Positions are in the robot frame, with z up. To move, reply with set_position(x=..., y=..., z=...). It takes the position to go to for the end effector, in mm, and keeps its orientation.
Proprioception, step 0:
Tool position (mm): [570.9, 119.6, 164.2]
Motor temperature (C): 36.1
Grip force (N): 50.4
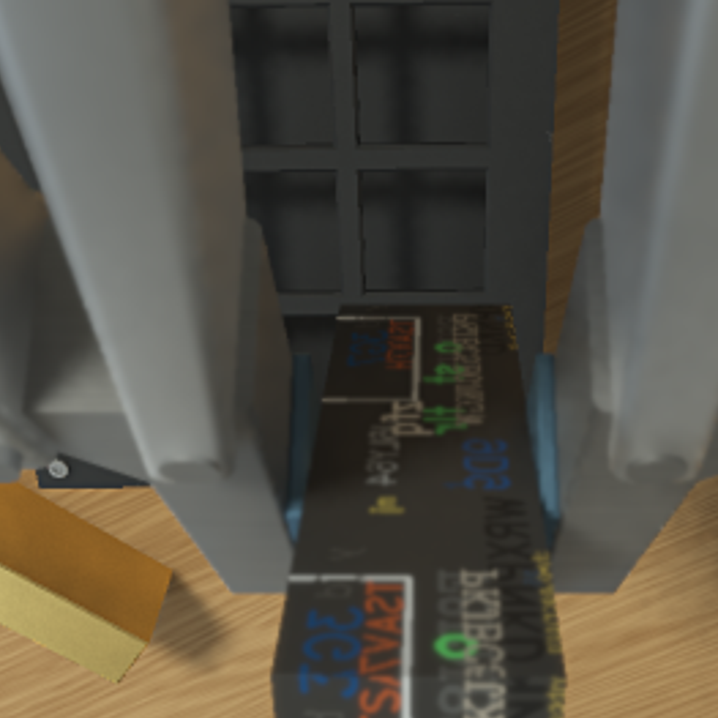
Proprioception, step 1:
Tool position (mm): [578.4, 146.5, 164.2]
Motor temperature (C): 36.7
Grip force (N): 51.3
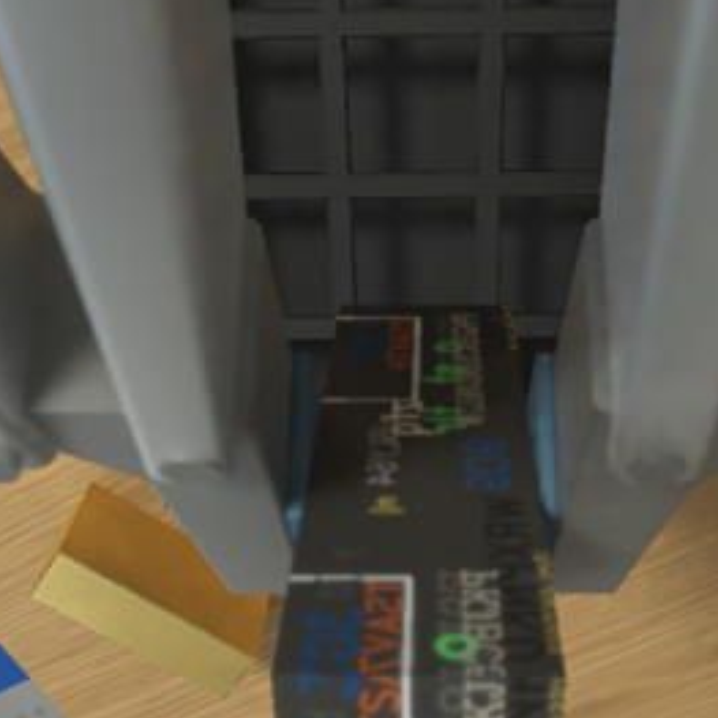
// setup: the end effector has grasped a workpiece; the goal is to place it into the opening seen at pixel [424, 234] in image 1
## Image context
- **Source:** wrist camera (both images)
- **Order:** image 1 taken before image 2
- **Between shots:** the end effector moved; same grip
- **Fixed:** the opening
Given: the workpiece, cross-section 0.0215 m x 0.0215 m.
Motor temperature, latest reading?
36.7 C
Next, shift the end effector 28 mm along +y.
set_position(x=578.4, y=174.5, z=164.2)
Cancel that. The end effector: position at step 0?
[570.9, 119.6, 164.2]
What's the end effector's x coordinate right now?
578.4 mm
